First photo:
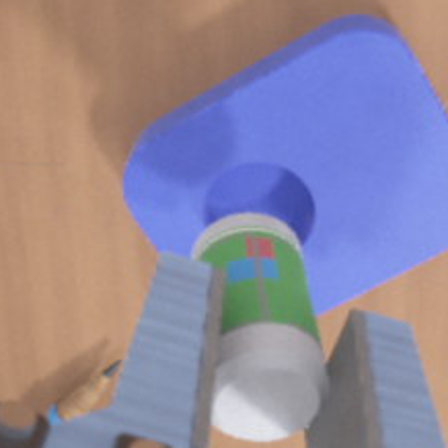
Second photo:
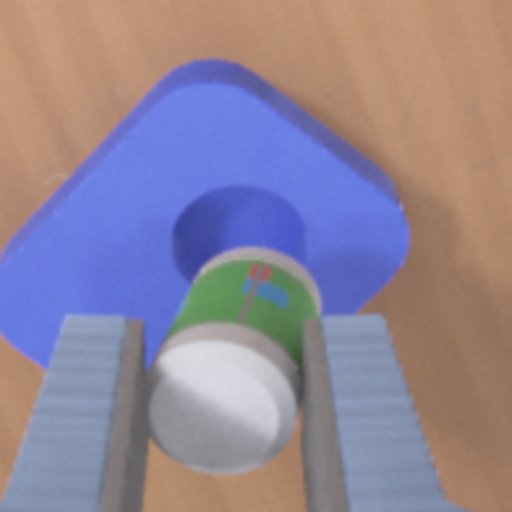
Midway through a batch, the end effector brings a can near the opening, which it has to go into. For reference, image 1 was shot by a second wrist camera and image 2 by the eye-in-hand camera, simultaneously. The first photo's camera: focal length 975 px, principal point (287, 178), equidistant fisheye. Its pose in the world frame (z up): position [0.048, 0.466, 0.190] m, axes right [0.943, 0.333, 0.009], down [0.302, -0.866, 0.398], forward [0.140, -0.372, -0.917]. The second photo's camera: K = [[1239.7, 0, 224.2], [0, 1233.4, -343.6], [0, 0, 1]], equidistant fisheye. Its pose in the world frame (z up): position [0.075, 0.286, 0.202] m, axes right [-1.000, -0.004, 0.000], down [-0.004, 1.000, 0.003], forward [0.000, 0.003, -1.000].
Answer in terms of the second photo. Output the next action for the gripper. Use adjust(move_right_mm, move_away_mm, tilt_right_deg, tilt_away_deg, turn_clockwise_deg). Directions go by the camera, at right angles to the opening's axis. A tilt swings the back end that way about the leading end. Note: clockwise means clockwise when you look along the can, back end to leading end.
adjust(-2.4, -0.6, 9, 7, 0)
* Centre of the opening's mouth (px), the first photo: (258, 214)
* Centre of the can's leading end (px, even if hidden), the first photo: (245, 251)
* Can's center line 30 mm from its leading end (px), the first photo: (261, 364)
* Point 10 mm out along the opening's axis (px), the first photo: (257, 236)
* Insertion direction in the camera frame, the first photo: [-0.01, -0.40, 0.92]
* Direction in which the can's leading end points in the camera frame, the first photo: [-0.12, -0.54, 0.83]
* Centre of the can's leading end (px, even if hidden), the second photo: (257, 301)
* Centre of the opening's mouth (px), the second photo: (239, 245)
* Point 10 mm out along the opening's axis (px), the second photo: (240, 272)
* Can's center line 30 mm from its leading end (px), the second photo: (225, 385)
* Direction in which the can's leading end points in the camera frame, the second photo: [0.16, 0.12, 0.98]
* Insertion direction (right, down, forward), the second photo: [0.00, 0.00, 1.00]
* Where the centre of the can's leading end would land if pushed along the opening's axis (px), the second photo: (254, 247)
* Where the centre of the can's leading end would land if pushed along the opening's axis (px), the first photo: (248, 208)
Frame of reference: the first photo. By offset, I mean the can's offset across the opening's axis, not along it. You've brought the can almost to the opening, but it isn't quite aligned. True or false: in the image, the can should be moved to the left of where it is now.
False
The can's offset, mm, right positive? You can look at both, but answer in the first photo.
-2.2 mm
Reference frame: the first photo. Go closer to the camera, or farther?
Farther.
